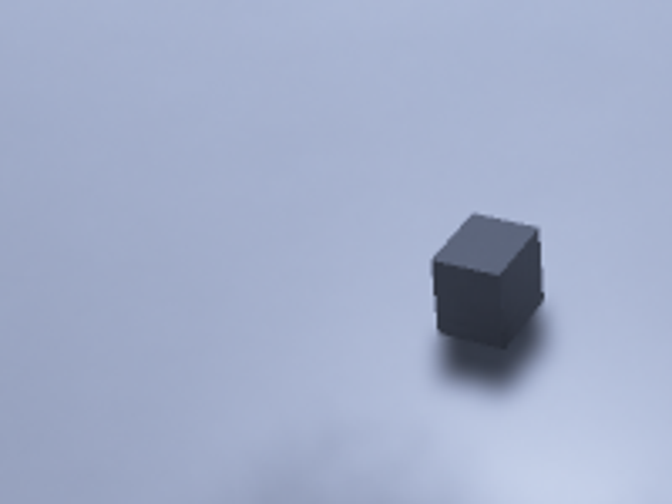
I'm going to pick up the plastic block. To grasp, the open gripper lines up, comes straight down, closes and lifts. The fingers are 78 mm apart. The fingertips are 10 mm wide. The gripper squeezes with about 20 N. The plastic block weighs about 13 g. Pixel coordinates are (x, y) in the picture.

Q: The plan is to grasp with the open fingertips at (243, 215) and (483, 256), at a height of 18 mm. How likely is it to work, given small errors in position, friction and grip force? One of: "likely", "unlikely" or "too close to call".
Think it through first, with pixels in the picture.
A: Way in: a finger hits the plastic block at (477, 243).
Answer: unlikely
